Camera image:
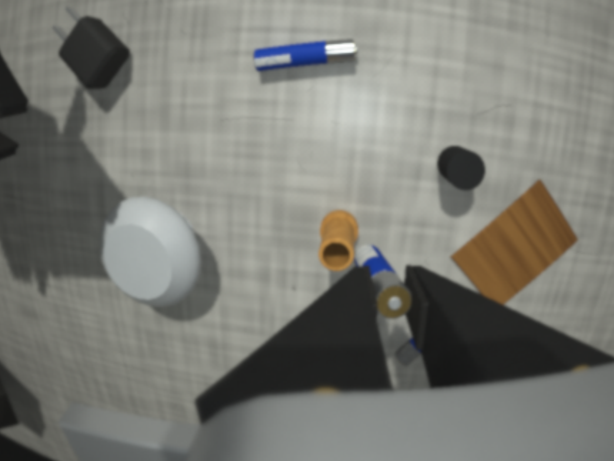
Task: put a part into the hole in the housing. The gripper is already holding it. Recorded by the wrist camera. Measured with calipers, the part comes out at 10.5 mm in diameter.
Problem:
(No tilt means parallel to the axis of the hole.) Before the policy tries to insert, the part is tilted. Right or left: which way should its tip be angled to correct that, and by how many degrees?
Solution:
Right, 8 degrees
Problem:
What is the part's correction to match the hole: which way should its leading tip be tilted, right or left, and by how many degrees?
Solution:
Right, 8 degrees
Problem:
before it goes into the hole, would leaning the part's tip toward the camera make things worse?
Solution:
no
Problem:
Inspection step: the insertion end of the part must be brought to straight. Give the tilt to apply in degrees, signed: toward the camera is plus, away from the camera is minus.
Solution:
6°
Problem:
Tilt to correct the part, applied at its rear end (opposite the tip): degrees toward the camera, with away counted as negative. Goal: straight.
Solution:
-6°
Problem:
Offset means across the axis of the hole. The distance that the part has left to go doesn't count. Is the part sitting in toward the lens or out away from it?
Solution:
in
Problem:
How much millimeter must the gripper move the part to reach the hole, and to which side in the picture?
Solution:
12.3 mm to the left
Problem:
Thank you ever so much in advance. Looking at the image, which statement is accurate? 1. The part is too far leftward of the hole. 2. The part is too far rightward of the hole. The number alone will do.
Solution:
2
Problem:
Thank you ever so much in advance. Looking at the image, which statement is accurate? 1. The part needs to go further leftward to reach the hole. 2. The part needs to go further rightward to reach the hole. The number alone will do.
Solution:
1
